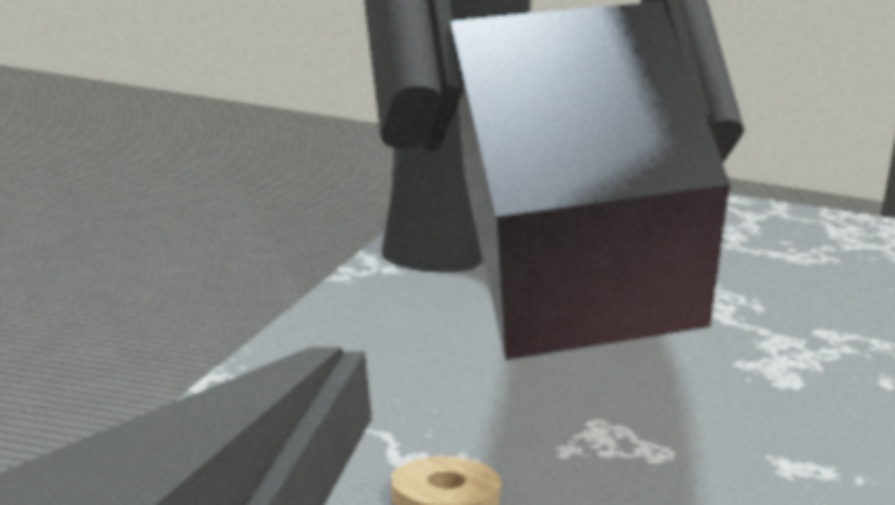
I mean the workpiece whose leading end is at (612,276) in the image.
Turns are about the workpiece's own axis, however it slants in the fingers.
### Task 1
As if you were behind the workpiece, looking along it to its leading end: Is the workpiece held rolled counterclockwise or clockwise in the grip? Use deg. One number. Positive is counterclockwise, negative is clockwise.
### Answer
-17
